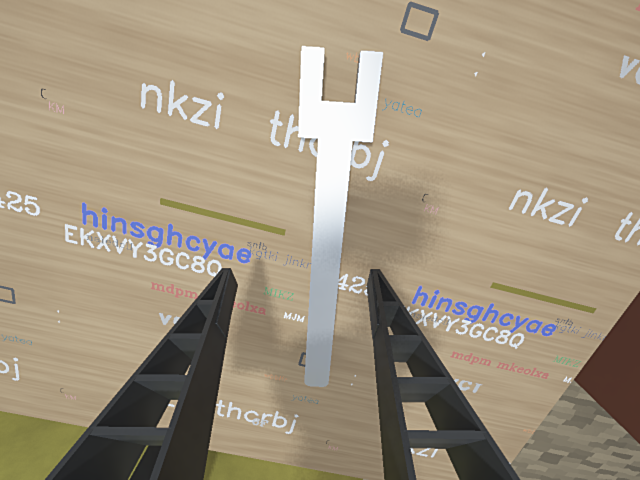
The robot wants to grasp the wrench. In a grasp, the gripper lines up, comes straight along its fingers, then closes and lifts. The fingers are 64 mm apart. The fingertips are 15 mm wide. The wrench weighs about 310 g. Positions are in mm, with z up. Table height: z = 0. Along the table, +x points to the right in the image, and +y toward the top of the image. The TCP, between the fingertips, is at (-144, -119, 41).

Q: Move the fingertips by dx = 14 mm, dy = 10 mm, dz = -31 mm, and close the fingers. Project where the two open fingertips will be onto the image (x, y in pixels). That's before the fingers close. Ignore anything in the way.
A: (272, 235) and (385, 236)

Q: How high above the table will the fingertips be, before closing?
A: 10 mm

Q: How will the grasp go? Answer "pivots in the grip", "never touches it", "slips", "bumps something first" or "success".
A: success

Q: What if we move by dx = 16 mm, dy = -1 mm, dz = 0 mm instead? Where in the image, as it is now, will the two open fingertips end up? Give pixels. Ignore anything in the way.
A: (267, 279) and (401, 280)

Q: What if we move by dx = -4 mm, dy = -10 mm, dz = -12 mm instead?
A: (235, 282) and (356, 283)

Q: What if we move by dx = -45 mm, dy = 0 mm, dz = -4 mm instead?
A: (147, 271) and (275, 272)

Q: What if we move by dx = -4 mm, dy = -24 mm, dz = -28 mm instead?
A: (245, 291) and (351, 291)
